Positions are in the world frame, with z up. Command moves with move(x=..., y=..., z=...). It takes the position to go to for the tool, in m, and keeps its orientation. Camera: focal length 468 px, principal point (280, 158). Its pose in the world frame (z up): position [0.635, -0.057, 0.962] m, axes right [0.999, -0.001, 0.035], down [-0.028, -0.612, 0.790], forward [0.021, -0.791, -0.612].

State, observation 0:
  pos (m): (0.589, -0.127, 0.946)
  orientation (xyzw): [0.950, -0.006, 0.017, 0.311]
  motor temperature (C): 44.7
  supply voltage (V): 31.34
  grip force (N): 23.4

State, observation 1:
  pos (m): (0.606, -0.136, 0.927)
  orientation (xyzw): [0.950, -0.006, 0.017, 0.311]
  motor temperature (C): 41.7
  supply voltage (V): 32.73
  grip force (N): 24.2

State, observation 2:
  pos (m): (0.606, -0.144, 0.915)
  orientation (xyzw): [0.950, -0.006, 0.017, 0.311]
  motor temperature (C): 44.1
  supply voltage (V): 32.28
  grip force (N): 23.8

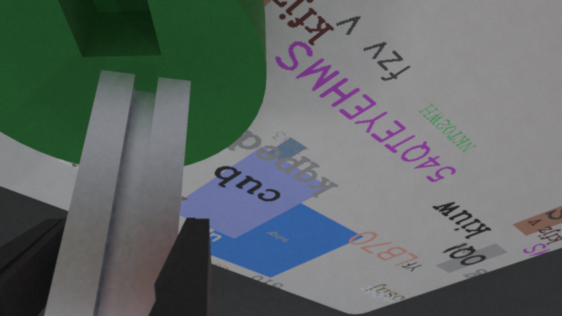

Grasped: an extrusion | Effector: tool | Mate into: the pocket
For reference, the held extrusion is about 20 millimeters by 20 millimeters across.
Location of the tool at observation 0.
(0.589, -0.127, 0.946)
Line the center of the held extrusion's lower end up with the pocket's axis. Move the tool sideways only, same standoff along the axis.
move(x=0.597, y=-0.132, z=0.915)
